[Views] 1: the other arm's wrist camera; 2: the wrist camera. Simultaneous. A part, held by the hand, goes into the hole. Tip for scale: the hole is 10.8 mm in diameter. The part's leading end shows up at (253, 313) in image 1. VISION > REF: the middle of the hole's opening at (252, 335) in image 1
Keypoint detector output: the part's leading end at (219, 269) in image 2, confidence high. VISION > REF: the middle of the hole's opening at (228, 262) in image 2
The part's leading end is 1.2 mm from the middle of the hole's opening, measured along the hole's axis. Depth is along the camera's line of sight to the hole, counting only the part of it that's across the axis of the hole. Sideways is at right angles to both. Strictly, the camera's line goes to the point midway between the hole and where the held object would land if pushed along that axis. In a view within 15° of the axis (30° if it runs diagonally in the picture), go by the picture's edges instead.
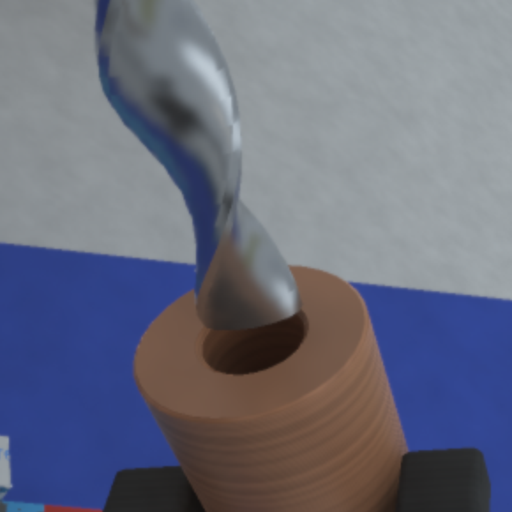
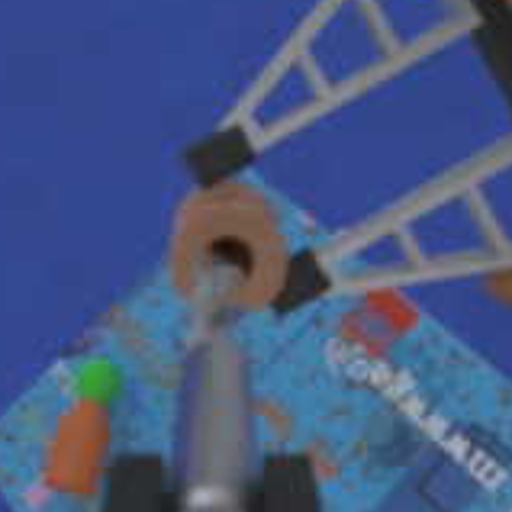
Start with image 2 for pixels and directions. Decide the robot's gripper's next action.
Move the part 1.9 mm right and 1.2 mm up in the image. Then guide it straight in.
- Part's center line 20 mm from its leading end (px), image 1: (195, 156)
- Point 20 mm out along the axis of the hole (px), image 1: (188, 179)
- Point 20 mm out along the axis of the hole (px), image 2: (229, 289)
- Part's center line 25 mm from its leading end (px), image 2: (218, 302)
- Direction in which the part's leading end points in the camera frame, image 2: [0.01, -0.12, 0.99]
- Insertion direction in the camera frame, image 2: [0.00, -0.14, 0.99]
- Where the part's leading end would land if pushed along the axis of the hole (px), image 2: (219, 268)
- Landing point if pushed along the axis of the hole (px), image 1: (256, 321)
